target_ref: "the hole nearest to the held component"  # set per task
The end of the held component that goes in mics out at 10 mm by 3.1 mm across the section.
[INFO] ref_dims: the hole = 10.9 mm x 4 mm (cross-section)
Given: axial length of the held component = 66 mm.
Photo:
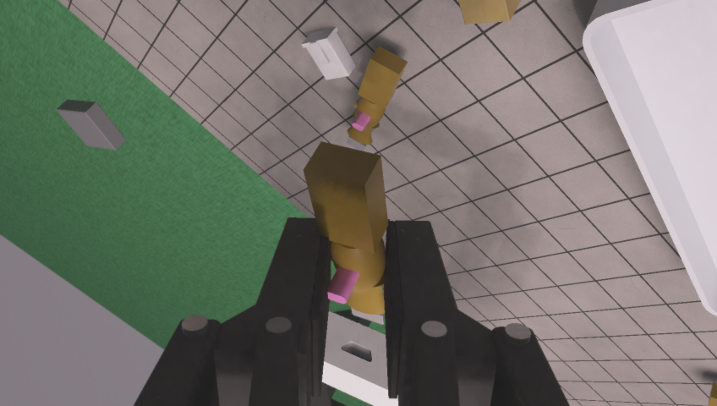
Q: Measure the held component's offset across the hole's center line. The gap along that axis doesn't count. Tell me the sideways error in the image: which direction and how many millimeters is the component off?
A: Right, 4 mm
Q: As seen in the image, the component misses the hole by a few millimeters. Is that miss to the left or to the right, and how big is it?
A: To the right, 4 mm
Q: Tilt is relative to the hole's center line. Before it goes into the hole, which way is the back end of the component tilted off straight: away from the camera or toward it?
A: The back end is tilted 2.1° away from the camera.
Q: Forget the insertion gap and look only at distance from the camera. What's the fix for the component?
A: Move it toward the camera.
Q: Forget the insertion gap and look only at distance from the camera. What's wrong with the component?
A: Too far from the camera.
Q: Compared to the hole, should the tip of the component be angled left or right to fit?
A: Left.
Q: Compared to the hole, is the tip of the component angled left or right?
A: Right.
